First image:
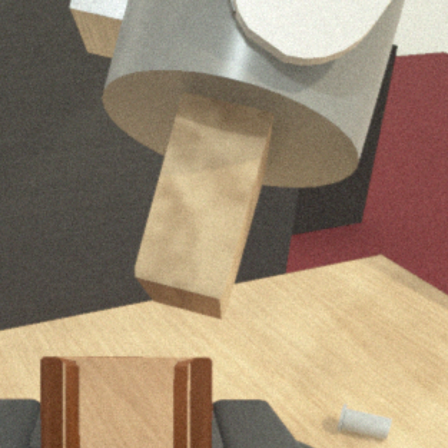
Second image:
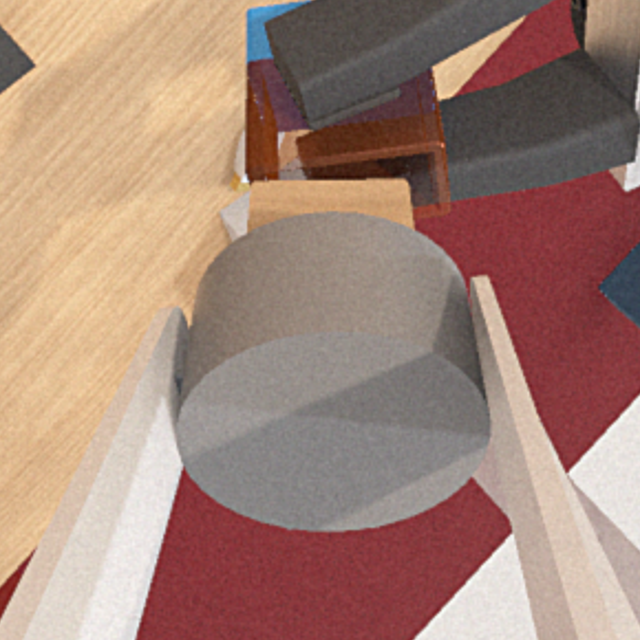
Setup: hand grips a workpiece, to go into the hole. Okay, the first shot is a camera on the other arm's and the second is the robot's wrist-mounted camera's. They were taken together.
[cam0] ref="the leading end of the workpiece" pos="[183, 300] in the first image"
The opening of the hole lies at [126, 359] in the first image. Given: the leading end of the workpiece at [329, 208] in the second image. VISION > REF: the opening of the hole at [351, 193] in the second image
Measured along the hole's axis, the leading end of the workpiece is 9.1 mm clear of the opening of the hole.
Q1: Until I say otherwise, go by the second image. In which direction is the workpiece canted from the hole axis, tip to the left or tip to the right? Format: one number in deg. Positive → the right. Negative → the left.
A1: +1.4

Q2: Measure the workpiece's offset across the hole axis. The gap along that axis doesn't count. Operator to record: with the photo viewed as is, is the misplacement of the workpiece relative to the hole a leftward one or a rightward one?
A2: Leftward

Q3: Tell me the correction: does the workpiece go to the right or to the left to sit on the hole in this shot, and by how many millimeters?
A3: To the right, 4 millimeters

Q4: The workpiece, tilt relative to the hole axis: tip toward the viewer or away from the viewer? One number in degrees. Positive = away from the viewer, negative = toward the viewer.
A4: +15.1

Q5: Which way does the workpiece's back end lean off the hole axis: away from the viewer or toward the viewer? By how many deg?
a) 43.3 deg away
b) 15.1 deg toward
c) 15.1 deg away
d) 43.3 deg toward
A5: b

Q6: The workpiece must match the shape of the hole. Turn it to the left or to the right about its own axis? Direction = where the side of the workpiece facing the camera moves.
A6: left

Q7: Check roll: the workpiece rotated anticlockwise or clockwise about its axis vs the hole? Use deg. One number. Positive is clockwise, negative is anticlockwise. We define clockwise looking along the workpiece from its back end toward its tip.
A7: +8.4

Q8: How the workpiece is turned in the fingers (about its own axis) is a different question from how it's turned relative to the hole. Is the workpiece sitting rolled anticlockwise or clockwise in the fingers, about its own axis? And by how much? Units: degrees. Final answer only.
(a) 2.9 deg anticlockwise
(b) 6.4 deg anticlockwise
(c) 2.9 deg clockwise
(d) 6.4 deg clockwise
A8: d

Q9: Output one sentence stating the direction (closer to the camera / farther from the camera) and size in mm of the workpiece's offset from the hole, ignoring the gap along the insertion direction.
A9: The workpiece is 8 mm closer to the camera.

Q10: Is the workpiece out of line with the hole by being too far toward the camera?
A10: Yes
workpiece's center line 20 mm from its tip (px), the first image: [218, 171]
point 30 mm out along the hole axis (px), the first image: [127, 153]
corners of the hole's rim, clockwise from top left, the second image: [264, 177], [429, 155], [434, 208], [280, 228]
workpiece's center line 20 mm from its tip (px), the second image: [331, 290]
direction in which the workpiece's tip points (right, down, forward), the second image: [-0.04, -0.56, 0.83]
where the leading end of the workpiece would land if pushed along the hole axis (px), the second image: [327, 166]
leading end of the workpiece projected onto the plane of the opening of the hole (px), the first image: [182, 360]

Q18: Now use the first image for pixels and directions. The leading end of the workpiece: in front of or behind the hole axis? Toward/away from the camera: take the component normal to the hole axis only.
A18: behind

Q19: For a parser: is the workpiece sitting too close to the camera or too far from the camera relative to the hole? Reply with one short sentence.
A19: It is too far from the camera.
